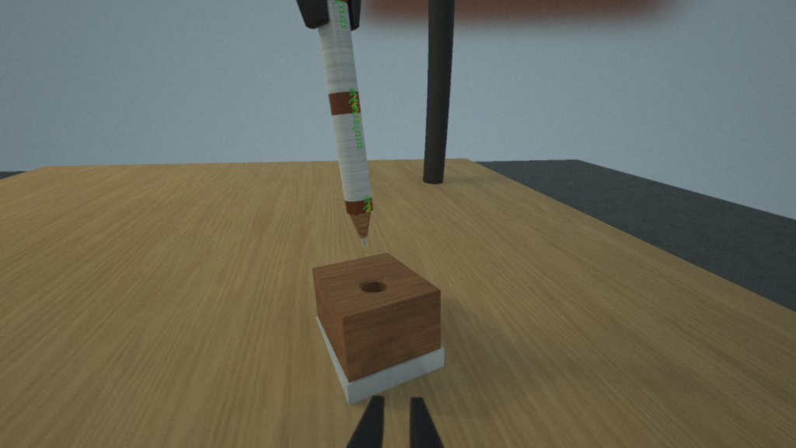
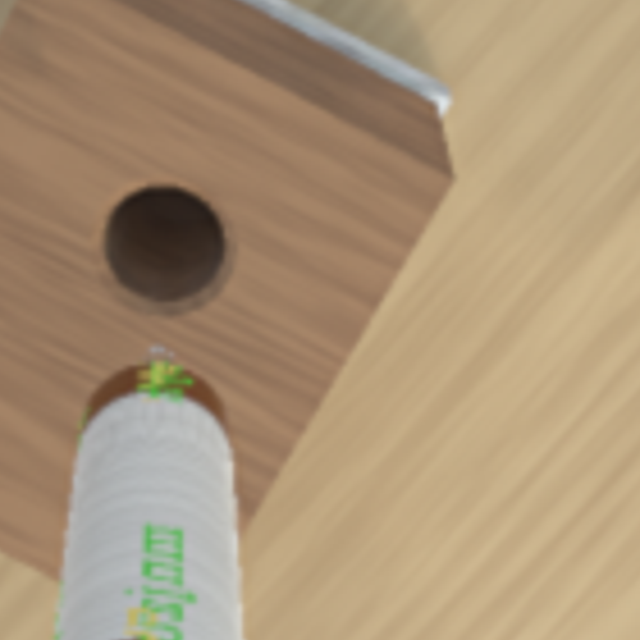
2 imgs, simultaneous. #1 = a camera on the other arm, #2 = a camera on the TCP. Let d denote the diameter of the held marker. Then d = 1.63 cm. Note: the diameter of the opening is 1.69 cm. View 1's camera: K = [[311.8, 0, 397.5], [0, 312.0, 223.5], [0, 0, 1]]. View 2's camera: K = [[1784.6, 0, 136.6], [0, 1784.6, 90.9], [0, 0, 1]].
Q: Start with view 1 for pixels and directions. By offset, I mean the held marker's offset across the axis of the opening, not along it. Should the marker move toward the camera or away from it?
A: toward

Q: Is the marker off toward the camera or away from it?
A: away

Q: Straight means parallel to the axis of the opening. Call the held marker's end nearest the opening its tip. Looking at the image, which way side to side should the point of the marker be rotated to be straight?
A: Left

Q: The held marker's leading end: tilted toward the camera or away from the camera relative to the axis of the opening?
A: Away

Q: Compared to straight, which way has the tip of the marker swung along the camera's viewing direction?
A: Away from the camera
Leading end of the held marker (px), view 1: (364, 245)
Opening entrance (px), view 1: (374, 285)
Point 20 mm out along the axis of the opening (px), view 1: (372, 256)
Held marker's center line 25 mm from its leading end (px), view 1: (359, 207)
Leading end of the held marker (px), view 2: (157, 351)
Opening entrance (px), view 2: (162, 247)
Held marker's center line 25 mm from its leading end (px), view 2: (154, 440)
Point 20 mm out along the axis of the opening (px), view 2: (147, 298)
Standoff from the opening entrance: 27.2 mm
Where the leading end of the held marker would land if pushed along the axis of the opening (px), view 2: (177, 276)
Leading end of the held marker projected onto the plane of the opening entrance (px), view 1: (367, 285)

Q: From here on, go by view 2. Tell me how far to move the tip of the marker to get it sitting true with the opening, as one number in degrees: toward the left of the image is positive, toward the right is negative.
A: -5°

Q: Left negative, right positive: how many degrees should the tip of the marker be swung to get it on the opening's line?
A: 5°
